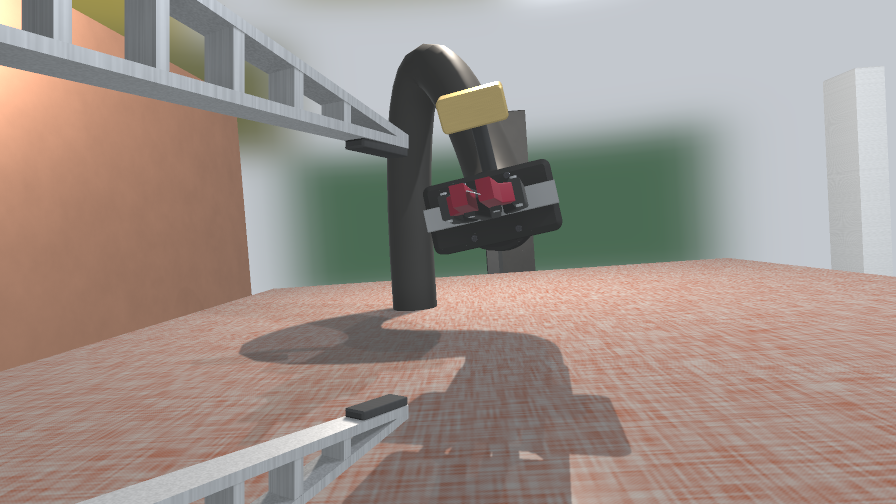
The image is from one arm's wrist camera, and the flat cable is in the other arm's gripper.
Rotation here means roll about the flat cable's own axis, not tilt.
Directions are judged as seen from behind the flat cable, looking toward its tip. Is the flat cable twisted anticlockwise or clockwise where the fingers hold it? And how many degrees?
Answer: 27.7 degrees anticlockwise
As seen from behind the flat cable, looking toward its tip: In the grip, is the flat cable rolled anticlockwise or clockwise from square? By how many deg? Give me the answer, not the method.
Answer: 27.7 degrees anticlockwise
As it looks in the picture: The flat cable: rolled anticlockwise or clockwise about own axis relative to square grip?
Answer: Clockwise
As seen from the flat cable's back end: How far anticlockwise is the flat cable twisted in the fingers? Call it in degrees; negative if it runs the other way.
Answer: 27.7
